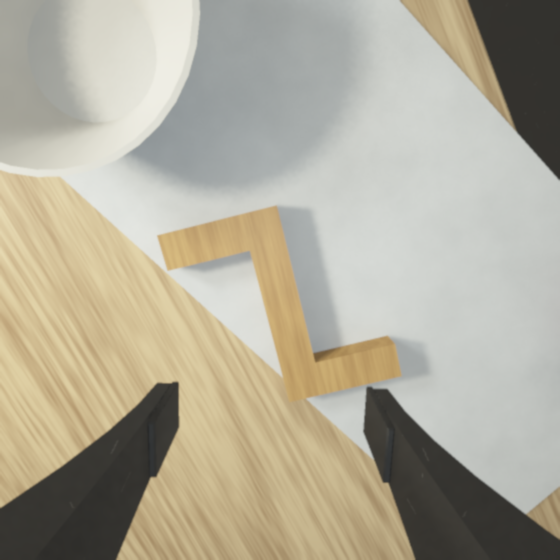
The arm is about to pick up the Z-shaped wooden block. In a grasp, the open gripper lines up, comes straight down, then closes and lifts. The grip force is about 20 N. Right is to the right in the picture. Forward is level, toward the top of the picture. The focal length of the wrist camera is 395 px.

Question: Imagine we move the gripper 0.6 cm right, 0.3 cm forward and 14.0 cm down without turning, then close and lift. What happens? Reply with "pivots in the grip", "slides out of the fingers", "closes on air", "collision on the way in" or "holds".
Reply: holds

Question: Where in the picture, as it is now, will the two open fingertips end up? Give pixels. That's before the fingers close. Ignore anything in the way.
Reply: [236, 302] and [329, 305]

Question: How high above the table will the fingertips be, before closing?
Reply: 0.7 cm

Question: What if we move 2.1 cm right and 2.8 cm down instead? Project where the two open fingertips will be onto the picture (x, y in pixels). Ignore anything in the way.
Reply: [247, 372] and [401, 376]

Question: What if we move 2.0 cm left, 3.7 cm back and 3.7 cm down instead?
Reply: [159, 440] and [300, 444]
